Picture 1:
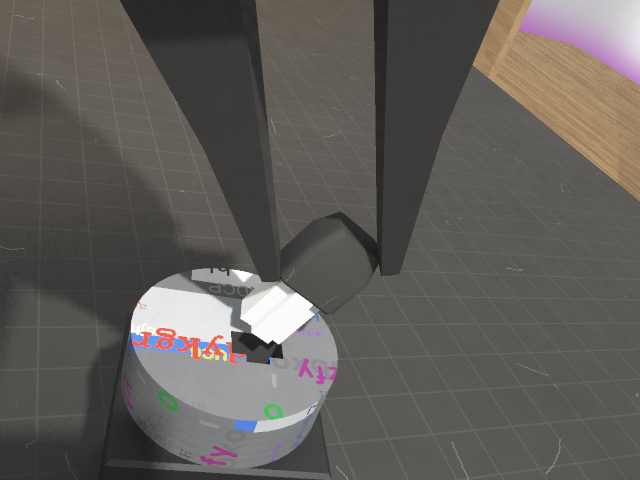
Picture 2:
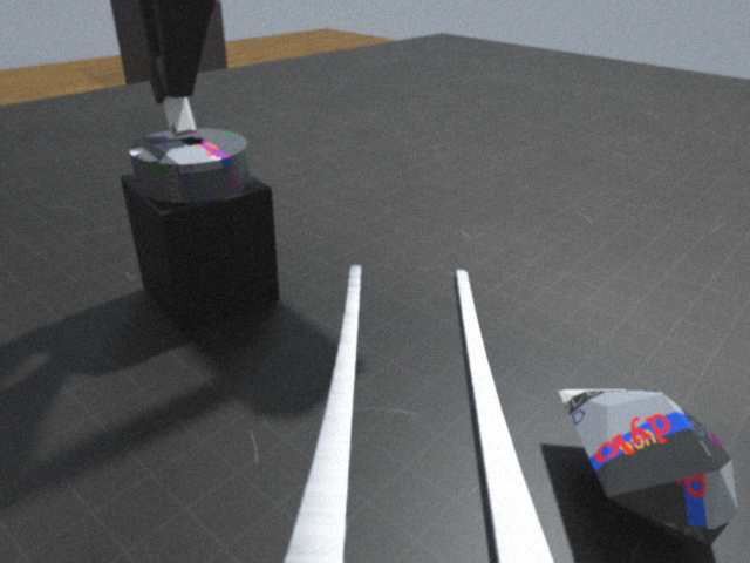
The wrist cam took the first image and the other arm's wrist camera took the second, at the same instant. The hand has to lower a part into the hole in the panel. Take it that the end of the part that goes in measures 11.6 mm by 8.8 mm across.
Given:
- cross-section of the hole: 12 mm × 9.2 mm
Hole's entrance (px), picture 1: [257, 344]
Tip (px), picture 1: [259, 322]
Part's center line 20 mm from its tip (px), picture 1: [319, 270]
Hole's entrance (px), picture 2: [191, 141]
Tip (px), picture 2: [182, 133]
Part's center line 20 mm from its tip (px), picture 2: [168, 86]
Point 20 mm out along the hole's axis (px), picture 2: [184, 93]
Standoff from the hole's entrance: 4.0 mm
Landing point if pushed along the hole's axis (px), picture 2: [184, 142]
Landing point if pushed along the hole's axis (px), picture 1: [255, 334]

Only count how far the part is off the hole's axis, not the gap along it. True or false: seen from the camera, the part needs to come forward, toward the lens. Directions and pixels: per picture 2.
False

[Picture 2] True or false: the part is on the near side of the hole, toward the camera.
True

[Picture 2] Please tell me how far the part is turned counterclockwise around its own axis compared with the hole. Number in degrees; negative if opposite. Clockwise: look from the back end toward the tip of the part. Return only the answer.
-7

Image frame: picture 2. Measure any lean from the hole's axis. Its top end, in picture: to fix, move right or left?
right

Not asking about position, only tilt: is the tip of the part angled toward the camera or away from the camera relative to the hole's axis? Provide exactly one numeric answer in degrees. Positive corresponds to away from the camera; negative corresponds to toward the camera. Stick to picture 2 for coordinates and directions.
-26

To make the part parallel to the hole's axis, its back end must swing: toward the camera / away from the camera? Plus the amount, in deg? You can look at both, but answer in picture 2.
Toward, 26°

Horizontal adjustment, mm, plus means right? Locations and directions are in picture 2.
3.0 mm

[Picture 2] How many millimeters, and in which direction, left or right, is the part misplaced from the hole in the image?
3.0 mm, left

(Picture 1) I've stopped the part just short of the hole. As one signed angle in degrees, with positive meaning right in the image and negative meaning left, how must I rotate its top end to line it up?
-26°

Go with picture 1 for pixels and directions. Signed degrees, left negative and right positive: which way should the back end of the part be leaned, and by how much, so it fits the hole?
-26°
